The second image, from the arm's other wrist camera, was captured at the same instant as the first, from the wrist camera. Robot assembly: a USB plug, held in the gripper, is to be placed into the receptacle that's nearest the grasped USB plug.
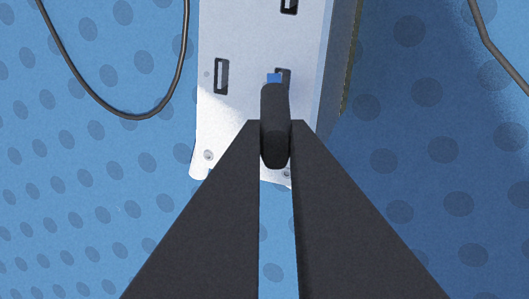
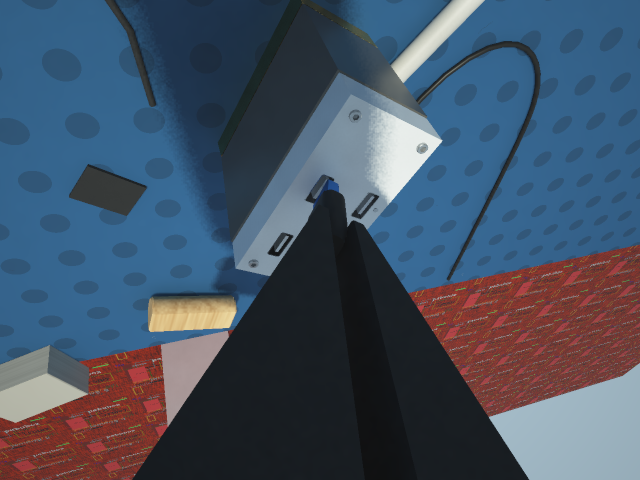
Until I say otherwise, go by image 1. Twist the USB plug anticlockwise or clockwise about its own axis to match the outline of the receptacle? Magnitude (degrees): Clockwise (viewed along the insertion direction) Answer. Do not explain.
4 degrees clockwise

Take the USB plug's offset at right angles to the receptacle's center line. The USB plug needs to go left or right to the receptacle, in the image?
Right

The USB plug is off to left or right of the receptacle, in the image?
Left

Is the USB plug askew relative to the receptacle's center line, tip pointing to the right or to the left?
left

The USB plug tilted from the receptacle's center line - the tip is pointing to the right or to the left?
left

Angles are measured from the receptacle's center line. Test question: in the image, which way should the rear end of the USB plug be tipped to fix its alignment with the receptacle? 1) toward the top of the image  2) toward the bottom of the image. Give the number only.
1

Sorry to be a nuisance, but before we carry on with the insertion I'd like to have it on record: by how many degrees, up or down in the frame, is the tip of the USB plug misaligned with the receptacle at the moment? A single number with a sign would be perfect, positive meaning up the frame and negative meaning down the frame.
+8°
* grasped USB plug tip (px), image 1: [273, 89]
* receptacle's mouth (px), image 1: [280, 87]
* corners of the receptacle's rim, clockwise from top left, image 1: [275, 67], [290, 70], [286, 106], [271, 103]
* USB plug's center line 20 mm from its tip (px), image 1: [274, 118]
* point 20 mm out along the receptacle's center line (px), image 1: [262, 105]
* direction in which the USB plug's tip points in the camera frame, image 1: [0.00, -0.52, 0.85]
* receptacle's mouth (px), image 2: [319, 189]
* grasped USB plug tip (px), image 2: [325, 194]
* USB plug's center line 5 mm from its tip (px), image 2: [325, 200]
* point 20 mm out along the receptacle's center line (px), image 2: [332, 227]
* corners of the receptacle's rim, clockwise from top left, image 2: [322, 174], [334, 179], [316, 204], [304, 200]
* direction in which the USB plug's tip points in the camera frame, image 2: [0.00, -0.52, 0.85]
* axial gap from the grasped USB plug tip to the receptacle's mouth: 2 mm
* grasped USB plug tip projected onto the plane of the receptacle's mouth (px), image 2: [324, 190]
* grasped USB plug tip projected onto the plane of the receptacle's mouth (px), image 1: [275, 87]
